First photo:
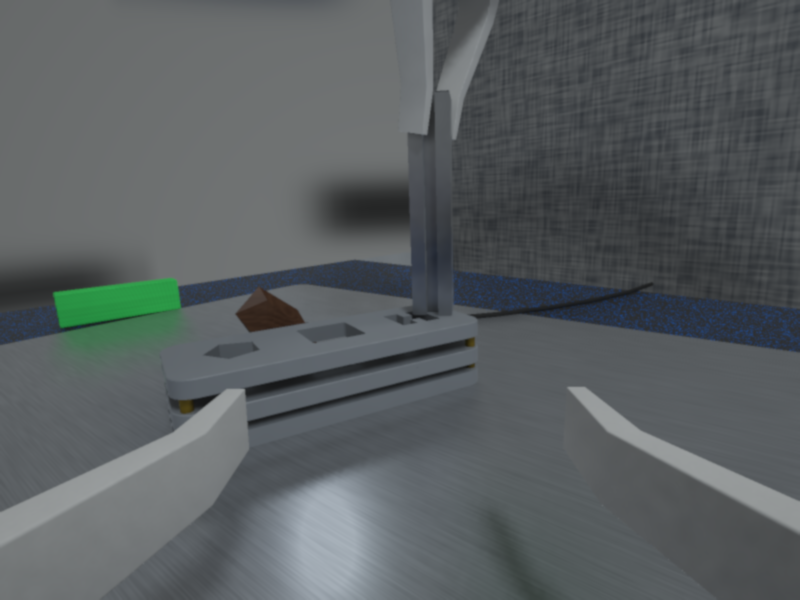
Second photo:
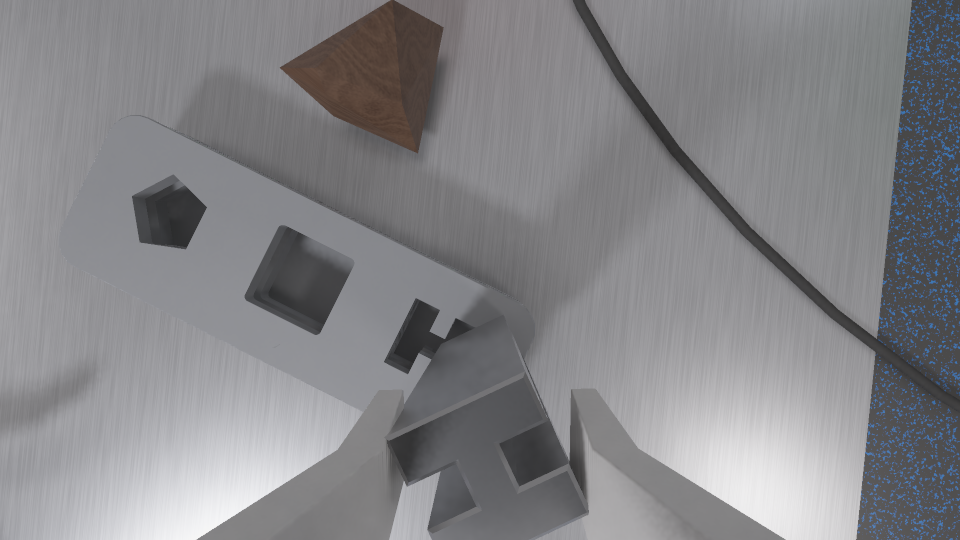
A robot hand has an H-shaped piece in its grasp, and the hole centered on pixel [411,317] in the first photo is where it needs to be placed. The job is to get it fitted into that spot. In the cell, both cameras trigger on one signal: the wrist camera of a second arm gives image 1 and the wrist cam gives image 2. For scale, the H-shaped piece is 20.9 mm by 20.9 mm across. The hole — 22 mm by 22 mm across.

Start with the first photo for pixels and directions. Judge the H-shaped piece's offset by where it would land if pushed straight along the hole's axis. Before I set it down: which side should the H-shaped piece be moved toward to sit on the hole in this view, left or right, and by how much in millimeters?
Left, 12.3 millimeters
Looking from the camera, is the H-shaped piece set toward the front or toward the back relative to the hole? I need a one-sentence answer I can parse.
It is set toward the back.
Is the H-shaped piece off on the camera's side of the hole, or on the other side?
the other side
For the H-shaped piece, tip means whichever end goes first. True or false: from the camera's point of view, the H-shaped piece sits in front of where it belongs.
False
